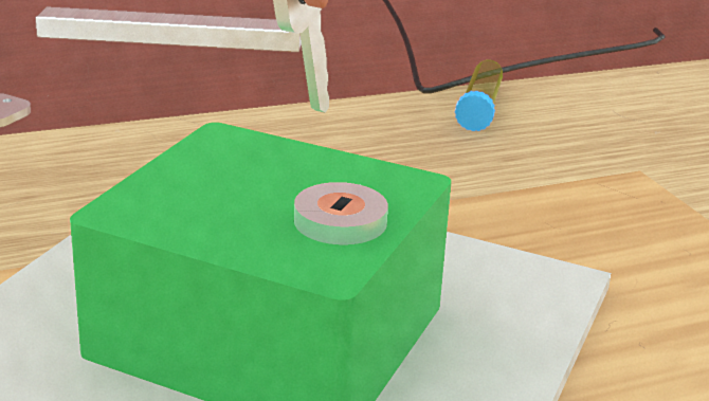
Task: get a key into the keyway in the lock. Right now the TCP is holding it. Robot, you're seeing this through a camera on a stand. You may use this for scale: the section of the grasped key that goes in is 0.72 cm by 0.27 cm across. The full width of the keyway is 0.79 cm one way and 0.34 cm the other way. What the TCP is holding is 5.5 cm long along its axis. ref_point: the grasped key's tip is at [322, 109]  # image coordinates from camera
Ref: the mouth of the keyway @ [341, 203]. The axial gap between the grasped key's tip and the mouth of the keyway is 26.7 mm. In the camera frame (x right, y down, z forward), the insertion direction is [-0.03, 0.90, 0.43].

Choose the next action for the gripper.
Swing the key's tail end 7.7 degrees right and 15.1 degrees away from the camera, pivoting on its leading end. Shift the key 6.1 mm right and 3.0 mm towards the camera. Then slide it straight in.

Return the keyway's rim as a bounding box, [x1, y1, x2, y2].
[329, 196, 352, 211]

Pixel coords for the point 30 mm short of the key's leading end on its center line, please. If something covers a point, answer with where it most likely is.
[309, 15]

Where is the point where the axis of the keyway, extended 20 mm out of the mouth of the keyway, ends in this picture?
[344, 137]

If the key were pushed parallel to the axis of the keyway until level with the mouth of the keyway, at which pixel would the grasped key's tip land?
[319, 197]
